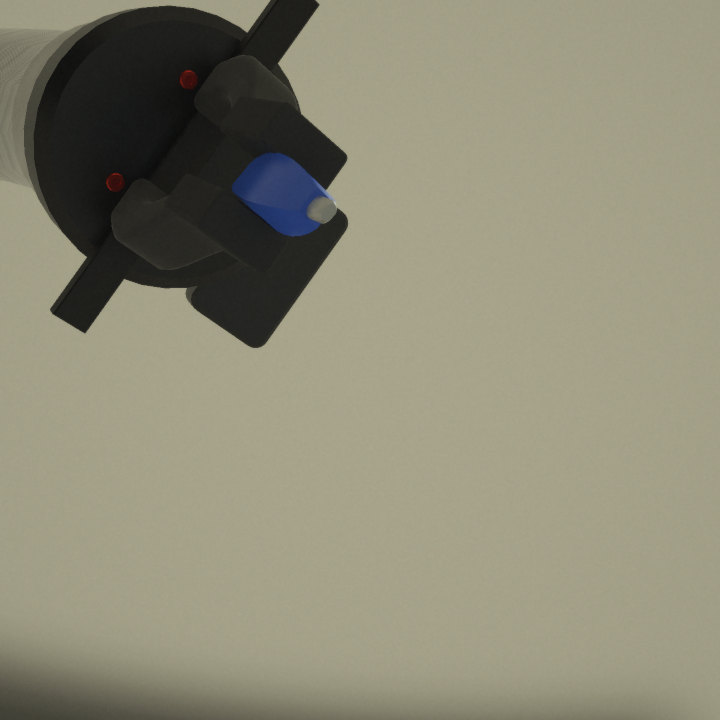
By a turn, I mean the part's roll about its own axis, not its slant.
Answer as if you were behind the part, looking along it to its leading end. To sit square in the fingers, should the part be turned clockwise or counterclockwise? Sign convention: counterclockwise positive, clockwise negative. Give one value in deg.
-4
